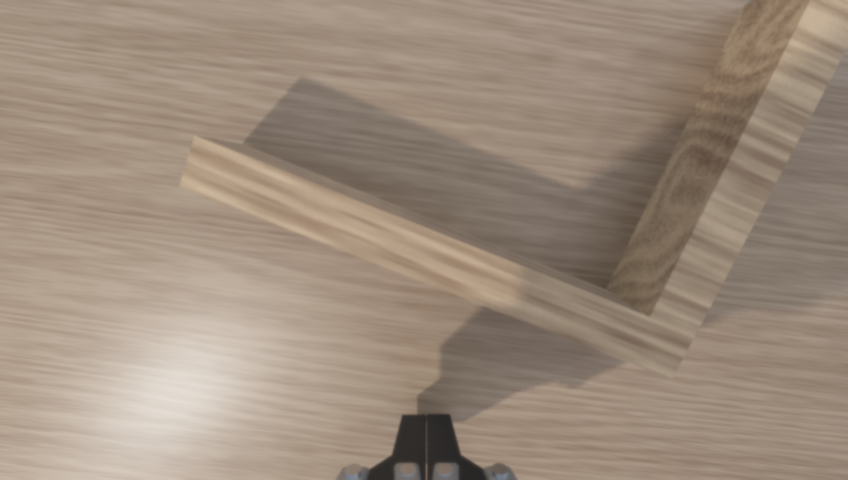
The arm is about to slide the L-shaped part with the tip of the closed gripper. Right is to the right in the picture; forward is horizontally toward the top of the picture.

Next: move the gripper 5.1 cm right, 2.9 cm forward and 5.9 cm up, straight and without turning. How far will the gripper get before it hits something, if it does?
All the way
